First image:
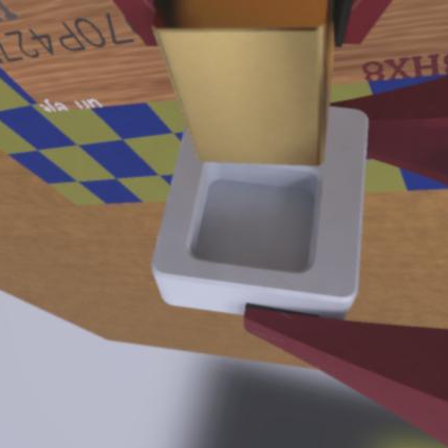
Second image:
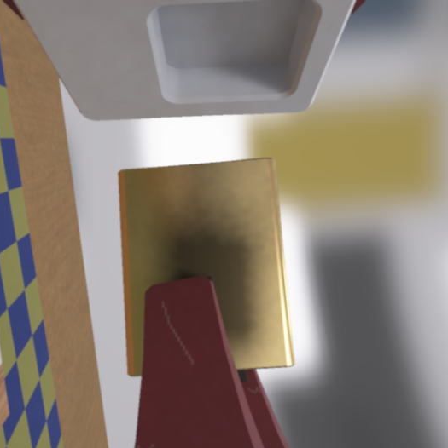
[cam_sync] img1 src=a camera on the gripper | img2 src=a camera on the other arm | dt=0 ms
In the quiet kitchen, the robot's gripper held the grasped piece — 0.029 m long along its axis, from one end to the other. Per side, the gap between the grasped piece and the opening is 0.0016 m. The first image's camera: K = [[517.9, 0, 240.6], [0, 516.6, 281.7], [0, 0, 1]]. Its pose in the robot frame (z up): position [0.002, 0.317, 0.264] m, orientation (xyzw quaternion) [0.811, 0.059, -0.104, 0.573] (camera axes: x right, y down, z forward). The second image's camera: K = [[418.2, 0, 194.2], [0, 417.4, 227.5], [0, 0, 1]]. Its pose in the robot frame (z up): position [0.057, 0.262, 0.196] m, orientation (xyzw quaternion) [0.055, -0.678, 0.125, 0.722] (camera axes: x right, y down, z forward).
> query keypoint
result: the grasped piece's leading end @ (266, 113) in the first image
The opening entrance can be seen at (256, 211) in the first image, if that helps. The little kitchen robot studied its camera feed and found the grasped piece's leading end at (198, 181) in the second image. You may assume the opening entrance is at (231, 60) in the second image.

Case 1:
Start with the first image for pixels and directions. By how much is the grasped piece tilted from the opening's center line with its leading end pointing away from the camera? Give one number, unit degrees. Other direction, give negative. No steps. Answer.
2
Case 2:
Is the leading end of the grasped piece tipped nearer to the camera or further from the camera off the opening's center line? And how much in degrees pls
2 degrees further
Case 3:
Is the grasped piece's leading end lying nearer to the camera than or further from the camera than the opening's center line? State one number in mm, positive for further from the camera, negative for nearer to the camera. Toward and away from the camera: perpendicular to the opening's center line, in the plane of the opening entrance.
6.5
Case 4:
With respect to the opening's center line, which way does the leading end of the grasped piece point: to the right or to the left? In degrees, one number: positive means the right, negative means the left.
7
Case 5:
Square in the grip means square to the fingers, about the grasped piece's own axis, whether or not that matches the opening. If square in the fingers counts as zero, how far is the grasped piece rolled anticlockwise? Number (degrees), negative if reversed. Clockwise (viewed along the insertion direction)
-7
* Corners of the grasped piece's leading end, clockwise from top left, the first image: (215, 66), (333, 66), (323, 167), (196, 162)
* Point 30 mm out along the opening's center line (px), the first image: (260, 117)
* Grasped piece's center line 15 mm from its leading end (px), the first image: (257, 49)
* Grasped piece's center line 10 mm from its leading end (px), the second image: (202, 240)
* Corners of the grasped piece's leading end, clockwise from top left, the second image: (115, 169), (276, 156), (259, 191), (142, 200)
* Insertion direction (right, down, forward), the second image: [-0.02, -0.97, 0.25]
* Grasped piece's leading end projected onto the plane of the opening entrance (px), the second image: (195, 60)
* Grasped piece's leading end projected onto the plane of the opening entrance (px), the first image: (262, 187)
